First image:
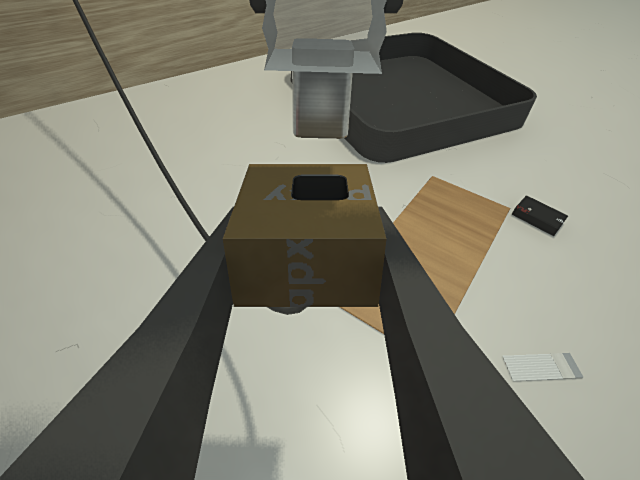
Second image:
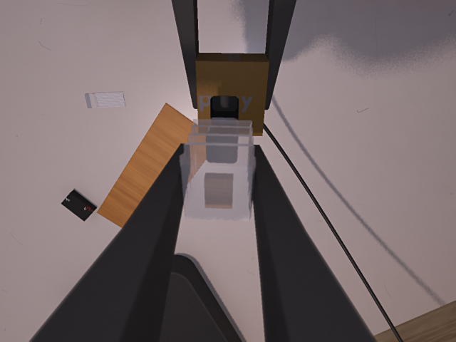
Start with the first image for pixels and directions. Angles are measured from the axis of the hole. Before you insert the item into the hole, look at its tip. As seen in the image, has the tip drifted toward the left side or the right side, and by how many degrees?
The left side, 1.6 degrees
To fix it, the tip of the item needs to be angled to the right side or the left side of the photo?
It needs to be angled to the right side.
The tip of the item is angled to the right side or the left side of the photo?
It is angled to the left side.
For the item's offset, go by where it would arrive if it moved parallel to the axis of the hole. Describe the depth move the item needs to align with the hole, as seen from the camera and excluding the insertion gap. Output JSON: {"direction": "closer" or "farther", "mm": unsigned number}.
{"direction": "closer", "mm": 5}
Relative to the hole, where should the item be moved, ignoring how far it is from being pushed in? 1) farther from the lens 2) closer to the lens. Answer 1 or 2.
2
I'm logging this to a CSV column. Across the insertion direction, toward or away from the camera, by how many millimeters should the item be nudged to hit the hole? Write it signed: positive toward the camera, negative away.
5
